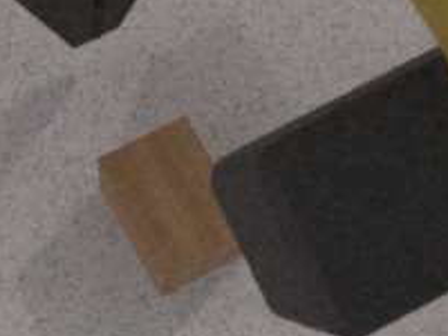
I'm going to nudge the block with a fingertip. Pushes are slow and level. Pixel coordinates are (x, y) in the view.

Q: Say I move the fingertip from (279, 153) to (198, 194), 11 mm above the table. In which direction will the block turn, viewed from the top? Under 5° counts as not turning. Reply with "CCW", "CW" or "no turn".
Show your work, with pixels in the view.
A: In the view, it goes mostly left.
The center of mass is at (172, 208).
The push's line passes through the center of mass.
Pushing left, through the center of mass, slides it with almost no turn.
Answer: no turn
